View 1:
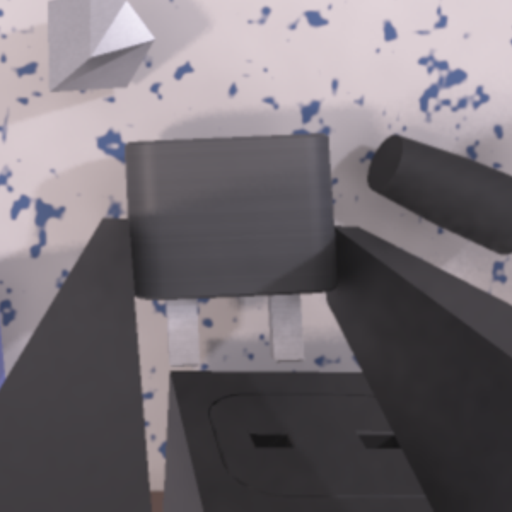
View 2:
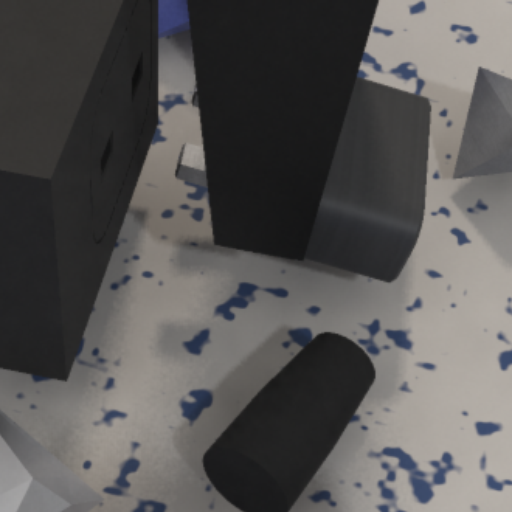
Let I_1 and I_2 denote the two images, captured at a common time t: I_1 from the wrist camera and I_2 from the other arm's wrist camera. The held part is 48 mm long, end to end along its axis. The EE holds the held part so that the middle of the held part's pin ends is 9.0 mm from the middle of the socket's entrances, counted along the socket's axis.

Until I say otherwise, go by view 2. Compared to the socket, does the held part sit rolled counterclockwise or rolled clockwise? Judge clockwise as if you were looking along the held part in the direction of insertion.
Clockwise
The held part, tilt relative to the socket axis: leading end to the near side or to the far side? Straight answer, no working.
Near side
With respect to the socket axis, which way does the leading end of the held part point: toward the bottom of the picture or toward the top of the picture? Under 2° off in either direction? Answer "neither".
Up
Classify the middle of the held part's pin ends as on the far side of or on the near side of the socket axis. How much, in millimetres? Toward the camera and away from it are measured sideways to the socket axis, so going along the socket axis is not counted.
21.3 mm to the far side
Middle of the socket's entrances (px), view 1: (326, 439)
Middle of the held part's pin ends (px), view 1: (235, 362)
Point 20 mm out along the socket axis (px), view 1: (334, 344)
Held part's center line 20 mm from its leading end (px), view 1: (230, 267)
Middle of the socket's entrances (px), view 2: (122, 115)
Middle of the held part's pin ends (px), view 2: (186, 123)
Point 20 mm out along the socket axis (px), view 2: (227, 134)
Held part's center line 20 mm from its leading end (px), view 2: (281, 151)
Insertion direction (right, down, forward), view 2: [-0.97, -0.19, 0.12]
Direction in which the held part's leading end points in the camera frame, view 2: [-0.96, -0.27, -0.10]
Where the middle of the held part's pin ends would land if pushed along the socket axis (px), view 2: (143, 115)
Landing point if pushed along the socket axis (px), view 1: (233, 401)
